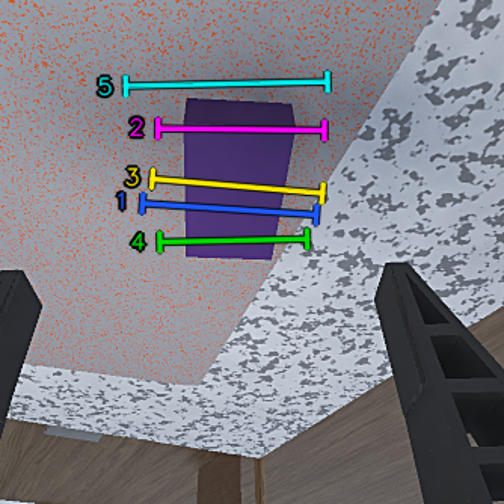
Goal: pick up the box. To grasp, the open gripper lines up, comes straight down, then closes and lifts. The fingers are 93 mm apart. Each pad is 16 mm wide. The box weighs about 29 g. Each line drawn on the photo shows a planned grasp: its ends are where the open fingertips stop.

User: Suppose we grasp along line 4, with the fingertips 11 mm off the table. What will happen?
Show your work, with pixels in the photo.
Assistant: Open fingertips: [159, 242] and [307, 238]
Way in: clear.
The fingers overlap it by 11 mm from their tips.
Width at the pads: 53 mm
Once gripped, the pads press on it head-on.
Weight: about 29 g
Center of mass: [233, 187], 46 mm horizontally from the middle of where it's gripped
The pads can hold that.
Answer: It's held firmly, and lifts cleanly.
